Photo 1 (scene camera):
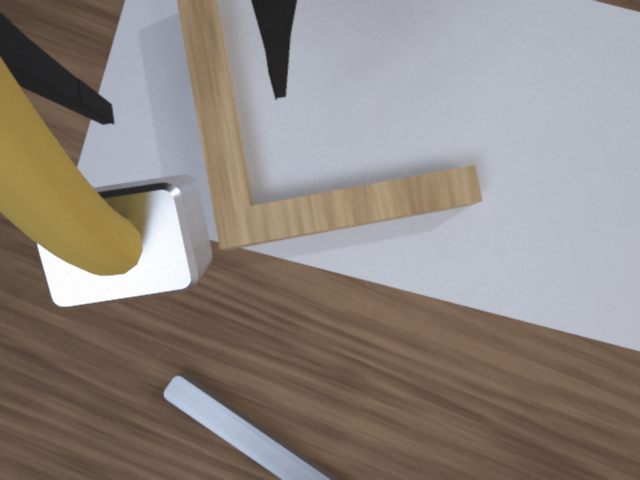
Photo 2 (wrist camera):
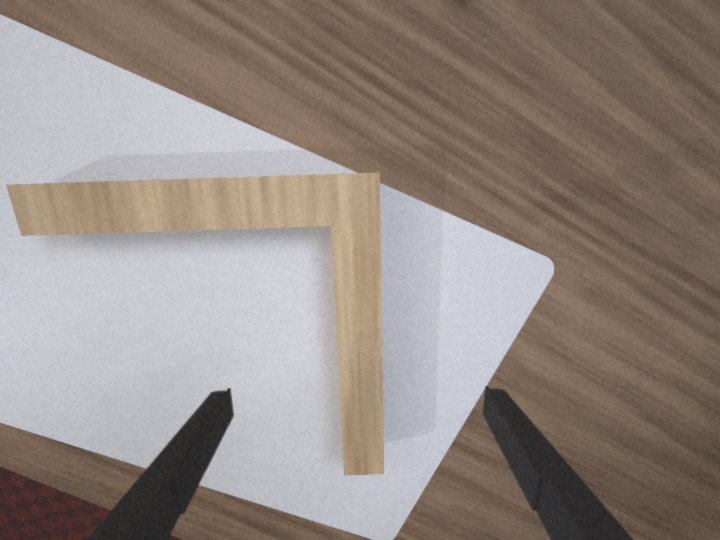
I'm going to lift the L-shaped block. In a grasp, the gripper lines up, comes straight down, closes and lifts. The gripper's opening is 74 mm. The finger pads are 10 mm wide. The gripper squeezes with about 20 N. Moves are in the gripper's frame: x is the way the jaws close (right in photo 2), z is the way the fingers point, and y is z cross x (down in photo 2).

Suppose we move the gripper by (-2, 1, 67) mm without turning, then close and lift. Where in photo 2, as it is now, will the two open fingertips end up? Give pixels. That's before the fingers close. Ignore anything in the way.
(277, 314) and (430, 313)

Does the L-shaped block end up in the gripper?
Yes.
